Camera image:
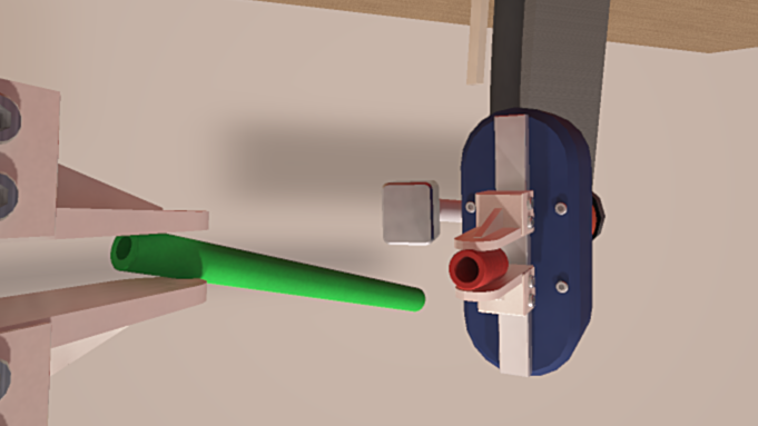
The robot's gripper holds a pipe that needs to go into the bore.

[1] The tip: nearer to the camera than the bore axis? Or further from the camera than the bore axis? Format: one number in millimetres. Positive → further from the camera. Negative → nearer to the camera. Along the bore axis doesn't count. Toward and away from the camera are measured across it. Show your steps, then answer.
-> Tip at (415, 299), bore at (466, 269)
Gap along the axis ≈ 22.6 mm
Pushed straight in, it lands at (444, 289)
Its miss has a component of 27.0 px further from the camera
Scale that way ≈ 2.63 px/mm
Offset = 27.0 / 2.63 = 10.3 mm
Answer: 10.3

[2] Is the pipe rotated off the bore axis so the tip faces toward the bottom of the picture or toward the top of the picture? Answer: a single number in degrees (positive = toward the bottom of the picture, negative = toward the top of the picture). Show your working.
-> Tip at (415, 299)
50 mm back along its center line: (307, 280)
If it were straight, that would be at (315, 332)
The difference has a component of 52.4 px toward the top of the picture
At about 4.38 px/mm, that's 52.4 / 4.38 = 12.0 mm
Its tail end leans asin(12.0 / 50) = 14° that way, so its tip points toward the bottom of the picture
Answer: 14
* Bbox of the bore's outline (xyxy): [454, 256, 479, 283]
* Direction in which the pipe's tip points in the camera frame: [0.48, 0.26, 0.84]
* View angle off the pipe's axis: 31°
